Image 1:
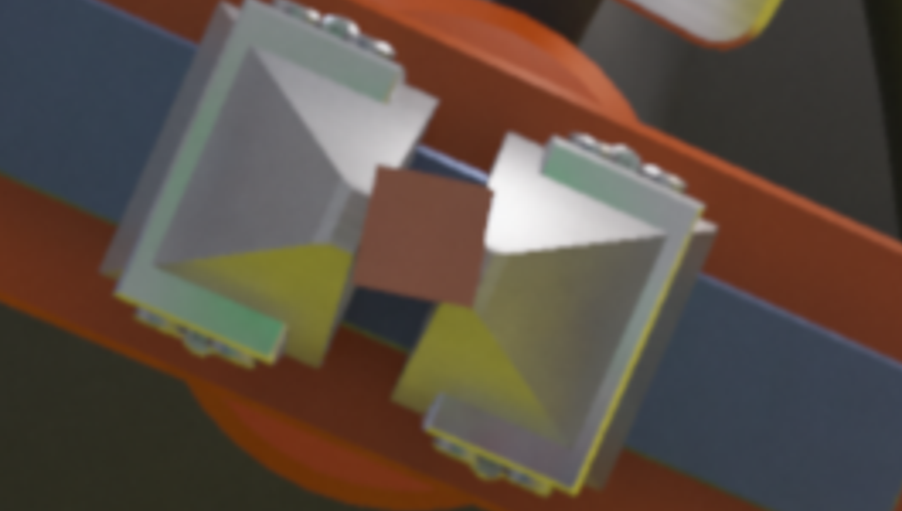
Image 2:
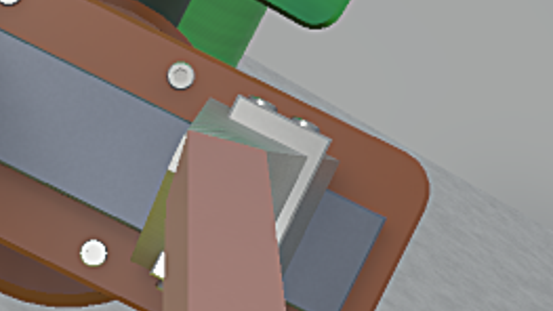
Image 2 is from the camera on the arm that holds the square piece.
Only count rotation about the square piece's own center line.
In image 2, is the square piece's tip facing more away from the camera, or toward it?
Away
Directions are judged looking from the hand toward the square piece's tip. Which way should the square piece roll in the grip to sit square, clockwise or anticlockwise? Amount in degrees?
Anticlockwise, 12 degrees
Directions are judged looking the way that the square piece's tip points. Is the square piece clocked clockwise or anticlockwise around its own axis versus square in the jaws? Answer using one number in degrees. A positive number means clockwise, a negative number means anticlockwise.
12
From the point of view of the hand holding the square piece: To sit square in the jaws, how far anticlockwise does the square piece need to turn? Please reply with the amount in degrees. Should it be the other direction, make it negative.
12
